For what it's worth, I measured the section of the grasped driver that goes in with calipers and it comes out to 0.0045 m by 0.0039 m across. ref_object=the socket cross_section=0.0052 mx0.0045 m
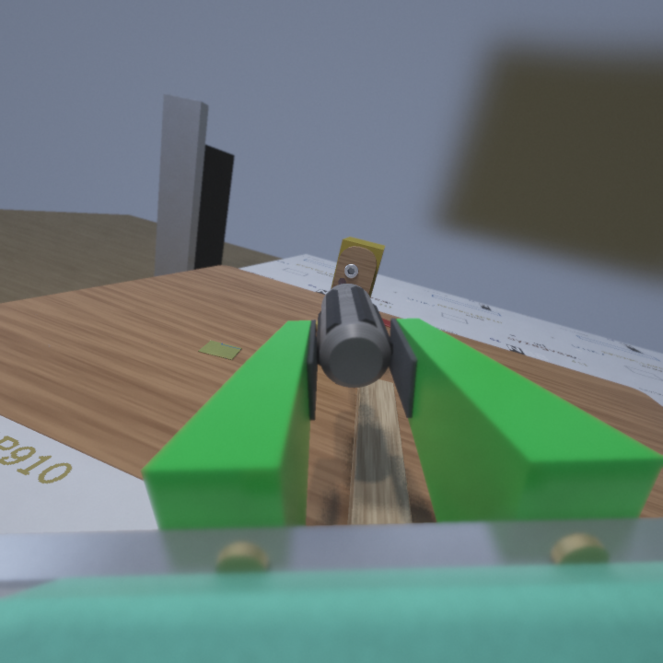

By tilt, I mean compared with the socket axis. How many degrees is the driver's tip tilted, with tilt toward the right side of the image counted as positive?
-11°
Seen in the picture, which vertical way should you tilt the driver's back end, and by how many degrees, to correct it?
Up, 5°
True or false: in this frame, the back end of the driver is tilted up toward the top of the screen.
False
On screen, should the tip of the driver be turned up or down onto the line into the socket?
down
